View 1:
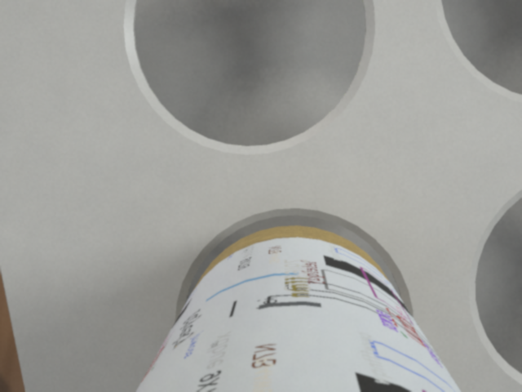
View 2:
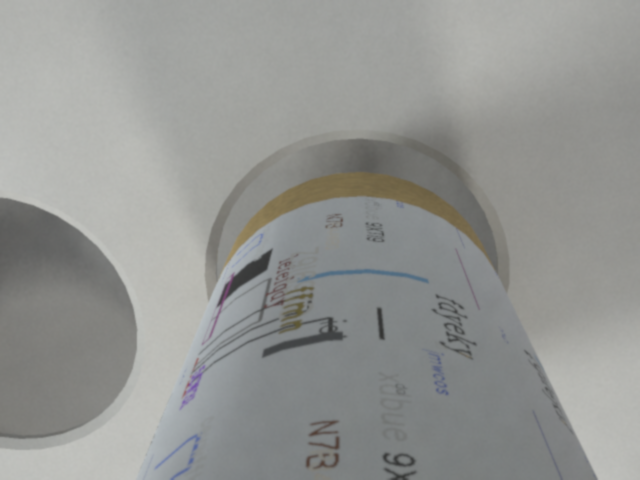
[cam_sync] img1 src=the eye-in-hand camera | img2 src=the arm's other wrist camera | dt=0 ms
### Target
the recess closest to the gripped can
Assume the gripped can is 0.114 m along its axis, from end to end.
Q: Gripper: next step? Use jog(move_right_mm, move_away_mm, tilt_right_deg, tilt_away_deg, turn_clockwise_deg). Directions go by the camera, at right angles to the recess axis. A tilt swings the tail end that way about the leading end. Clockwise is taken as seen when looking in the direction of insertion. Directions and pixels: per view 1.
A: jog(0.0, 1.5, 0, 0, 0)
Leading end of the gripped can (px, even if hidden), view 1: (293, 329)
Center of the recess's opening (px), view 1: (293, 326)
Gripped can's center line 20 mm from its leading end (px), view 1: (294, 361)
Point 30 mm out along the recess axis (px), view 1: (294, 375)
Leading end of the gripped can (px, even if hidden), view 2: (356, 299)
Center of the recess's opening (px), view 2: (356, 280)
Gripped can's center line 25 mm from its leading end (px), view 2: (358, 365)
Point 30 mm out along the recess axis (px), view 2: (358, 353)
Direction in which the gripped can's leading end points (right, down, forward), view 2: [0.03, -0.35, 0.94]
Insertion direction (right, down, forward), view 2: [0.03, -0.35, 0.94]
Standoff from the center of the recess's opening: 6.2 mm
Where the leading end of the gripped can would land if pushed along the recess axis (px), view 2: (356, 286)
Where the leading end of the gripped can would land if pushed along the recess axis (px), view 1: (293, 320)
